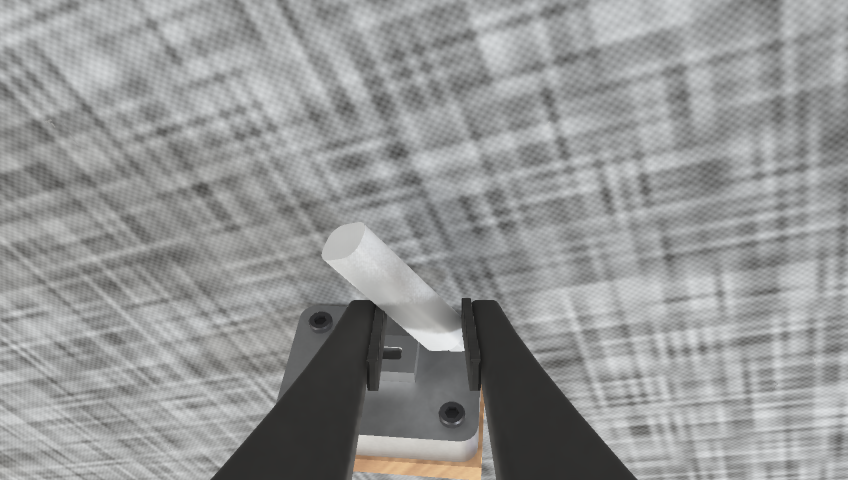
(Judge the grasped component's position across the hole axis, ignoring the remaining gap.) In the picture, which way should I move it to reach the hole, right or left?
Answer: left
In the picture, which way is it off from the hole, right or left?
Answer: right
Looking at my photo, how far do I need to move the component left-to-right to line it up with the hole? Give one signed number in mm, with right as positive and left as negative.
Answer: -14.8 mm
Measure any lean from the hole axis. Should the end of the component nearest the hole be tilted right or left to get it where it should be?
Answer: left
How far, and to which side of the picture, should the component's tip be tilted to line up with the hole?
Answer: 32° to the left
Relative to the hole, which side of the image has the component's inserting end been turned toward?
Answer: Right
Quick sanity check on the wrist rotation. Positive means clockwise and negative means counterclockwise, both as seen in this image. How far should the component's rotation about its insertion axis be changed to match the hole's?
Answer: -15°
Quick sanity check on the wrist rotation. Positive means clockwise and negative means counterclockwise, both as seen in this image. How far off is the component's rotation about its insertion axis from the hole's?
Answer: 15°
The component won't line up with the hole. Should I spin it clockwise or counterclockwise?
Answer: Spin it 15° counterclockwise.
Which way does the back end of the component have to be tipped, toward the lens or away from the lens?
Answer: Toward the lens
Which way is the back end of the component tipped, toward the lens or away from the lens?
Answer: Away from the lens
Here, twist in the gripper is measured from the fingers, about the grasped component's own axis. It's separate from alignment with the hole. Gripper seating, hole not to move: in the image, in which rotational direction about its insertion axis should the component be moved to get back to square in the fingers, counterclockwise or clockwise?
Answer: Counterclockwise
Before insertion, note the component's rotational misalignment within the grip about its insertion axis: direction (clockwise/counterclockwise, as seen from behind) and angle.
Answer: Clockwise, 21°
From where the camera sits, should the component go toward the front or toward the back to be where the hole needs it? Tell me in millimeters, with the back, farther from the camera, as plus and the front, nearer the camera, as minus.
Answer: +2.4 mm
